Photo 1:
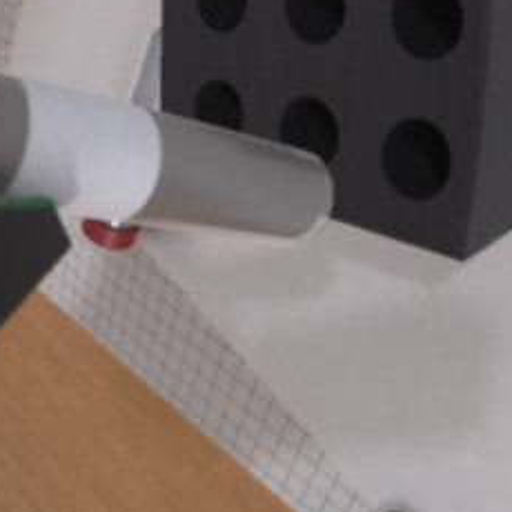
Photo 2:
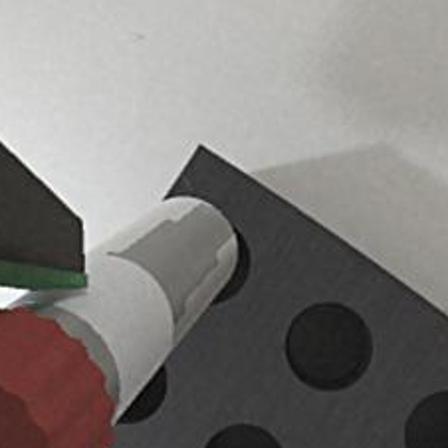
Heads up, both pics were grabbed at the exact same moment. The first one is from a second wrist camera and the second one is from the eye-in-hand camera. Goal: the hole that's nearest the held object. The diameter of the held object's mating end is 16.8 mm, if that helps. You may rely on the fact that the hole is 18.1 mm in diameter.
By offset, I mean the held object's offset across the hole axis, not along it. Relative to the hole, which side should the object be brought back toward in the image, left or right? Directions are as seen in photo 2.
Left
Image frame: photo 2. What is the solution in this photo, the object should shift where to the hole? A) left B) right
A
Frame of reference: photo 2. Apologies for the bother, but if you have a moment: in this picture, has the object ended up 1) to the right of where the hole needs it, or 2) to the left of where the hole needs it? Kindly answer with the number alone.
1
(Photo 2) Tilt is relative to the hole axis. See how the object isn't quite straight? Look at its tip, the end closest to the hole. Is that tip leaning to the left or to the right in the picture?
Right
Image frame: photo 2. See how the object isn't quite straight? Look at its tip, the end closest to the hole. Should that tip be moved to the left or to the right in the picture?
Left
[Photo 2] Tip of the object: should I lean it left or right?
Left.
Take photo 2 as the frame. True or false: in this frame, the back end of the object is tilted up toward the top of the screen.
False
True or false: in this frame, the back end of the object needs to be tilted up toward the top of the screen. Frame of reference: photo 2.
True
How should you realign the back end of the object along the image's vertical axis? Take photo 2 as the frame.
Tilt it up
